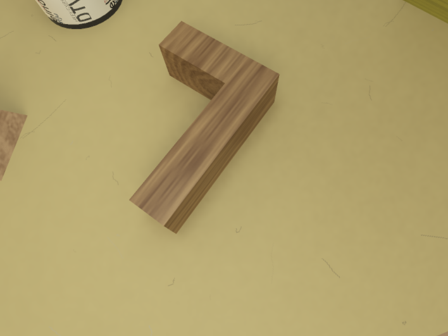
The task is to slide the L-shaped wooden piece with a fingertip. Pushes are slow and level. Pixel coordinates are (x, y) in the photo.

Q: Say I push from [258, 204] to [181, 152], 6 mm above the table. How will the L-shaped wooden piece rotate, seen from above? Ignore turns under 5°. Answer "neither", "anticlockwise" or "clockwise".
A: clockwise
